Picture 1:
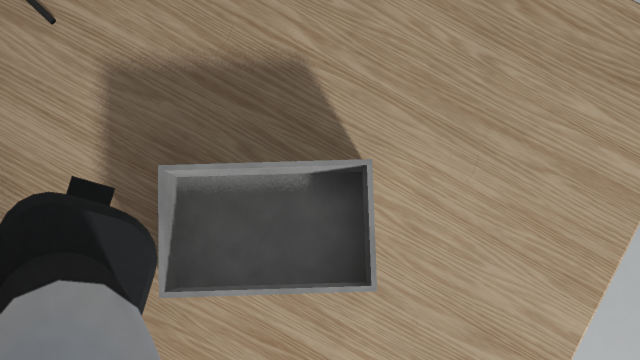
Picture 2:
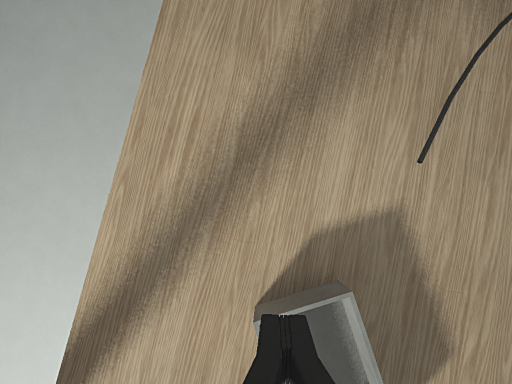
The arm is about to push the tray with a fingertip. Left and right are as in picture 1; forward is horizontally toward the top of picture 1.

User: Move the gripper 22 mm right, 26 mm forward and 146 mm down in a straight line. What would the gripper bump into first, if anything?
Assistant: The tray
